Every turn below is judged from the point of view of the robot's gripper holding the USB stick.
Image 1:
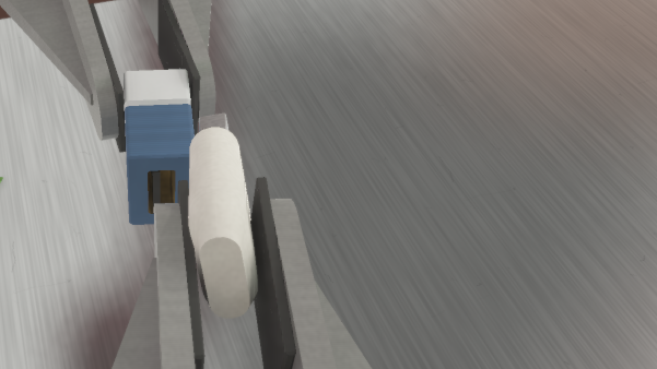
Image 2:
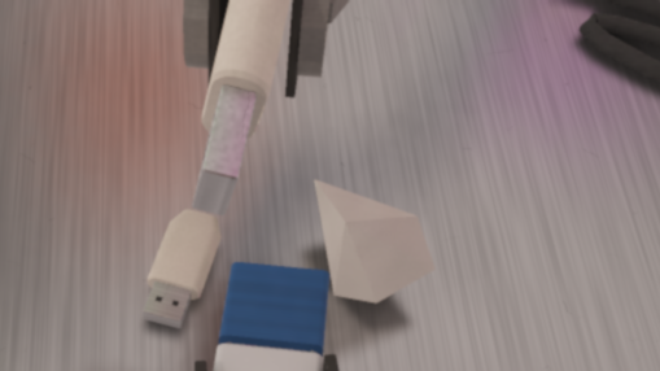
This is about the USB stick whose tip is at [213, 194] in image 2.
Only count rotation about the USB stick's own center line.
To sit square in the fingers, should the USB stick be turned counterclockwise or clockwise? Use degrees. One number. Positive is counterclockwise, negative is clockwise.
-10.0
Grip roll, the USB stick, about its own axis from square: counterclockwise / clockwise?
Counterclockwise
